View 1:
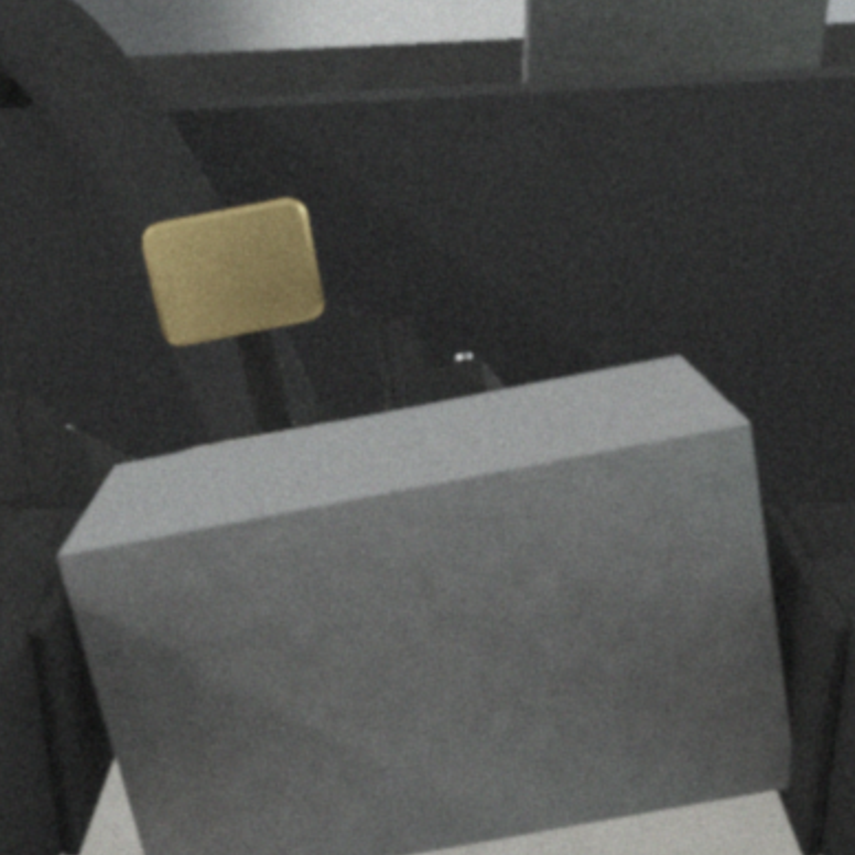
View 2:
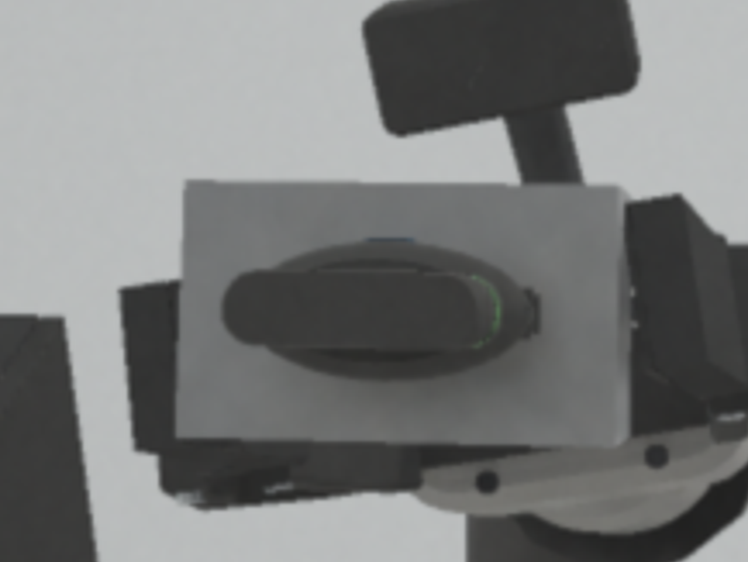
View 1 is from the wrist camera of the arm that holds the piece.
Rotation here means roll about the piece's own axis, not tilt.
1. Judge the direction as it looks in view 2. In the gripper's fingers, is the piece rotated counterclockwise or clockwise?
Clockwise
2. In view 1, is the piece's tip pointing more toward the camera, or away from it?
Away
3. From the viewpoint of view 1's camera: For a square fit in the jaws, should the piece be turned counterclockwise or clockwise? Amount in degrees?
Clockwise, 10°
